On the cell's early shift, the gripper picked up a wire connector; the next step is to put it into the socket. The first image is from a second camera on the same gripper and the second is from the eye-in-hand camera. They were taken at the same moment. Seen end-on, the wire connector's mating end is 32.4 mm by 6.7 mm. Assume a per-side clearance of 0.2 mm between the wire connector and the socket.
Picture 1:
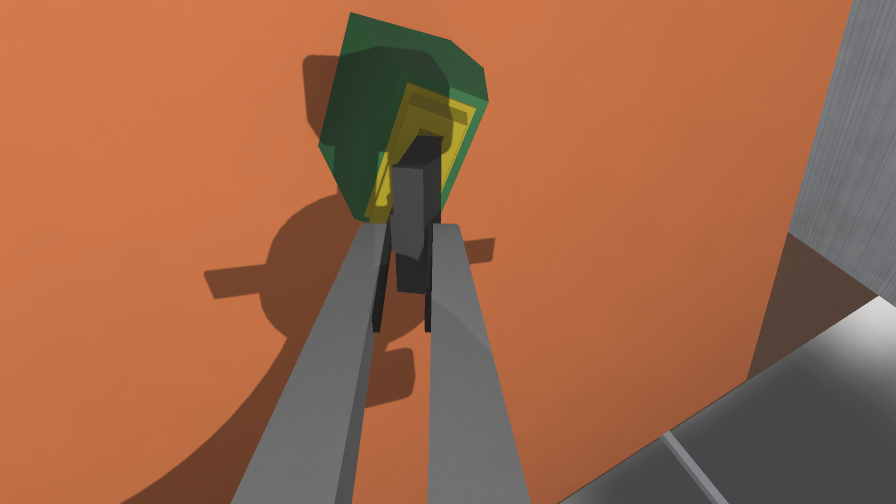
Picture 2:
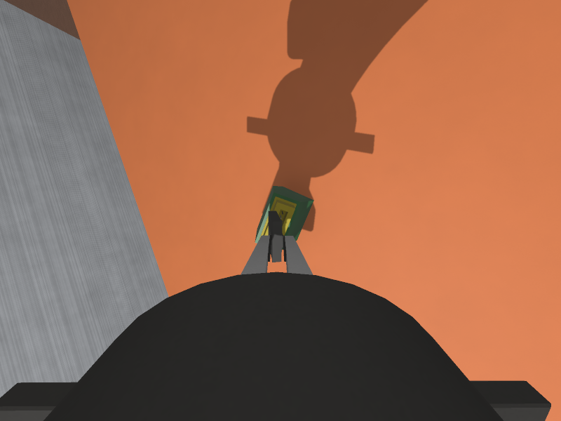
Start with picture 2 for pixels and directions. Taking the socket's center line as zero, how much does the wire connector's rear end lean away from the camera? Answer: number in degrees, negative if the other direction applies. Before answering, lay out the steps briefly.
Leading end at (272, 228)
20 mm back along its center line: (275, 238)
If it were straight, that would be at (272, 237)
The difference has a component of 1.6 px farther from the camera
At about 1.2 px/mm, that's 1.6 / 1.2 = 1.3 mm
Its rear end leans asin(1.3 / 20) = 4° that way, so its leading end points closer to the camera
So: 4

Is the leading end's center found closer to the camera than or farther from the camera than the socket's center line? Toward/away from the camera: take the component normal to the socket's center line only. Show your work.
Picture 2: leading end at (272, 228), socket at (277, 227)
Picture 1: leading end at (429, 191), socket at (413, 182)
Let g be the gap along the axis, d the offset away from picture 2's camera, and s the offset to the right in picture 2
s ≈ -5.0 mm
In picture 2 it looks 0.4 mm out along the axis: 0.34 g + 0.94 d + 0.04 s = 0.4
In picture 1 it looks 1.5 mm out along the axis: 0.45 g - 0.86 d + 0.23 s = 1.5
Solving: g = 4.2 mm, d = -0.9 mm
So: Closer

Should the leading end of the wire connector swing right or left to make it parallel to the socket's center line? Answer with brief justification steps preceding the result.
Leading end at (272, 228)
20 mm back along its center line: (275, 238)
If it were straight, that would be at (272, 237)
The difference has a component of 3.4 px right
At about 1.29 px/mm, that's 3.4 / 1.29 = 2.6 mm
Its rear end leans asin(2.6 / 20) = 7° that way, so its leading end points left
So: Right

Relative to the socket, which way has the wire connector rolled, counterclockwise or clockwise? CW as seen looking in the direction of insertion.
Counterclockwise

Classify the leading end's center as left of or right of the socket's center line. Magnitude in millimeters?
5.0 mm left

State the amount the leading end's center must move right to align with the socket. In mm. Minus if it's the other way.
5.0
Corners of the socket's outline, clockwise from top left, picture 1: (419, 127), (444, 136), (407, 231), (385, 224)
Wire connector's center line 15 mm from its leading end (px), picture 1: (418, 214)
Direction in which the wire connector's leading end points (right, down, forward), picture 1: [0.17, -0.50, 0.85]
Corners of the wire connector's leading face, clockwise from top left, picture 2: (268, 210), (276, 210), (275, 245), (268, 245)
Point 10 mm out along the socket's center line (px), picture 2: (278, 231)
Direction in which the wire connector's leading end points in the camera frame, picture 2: [-0.18, -0.32, 0.93]
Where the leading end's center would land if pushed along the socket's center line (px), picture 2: (272, 226)
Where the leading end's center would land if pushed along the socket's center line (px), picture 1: (430, 184)
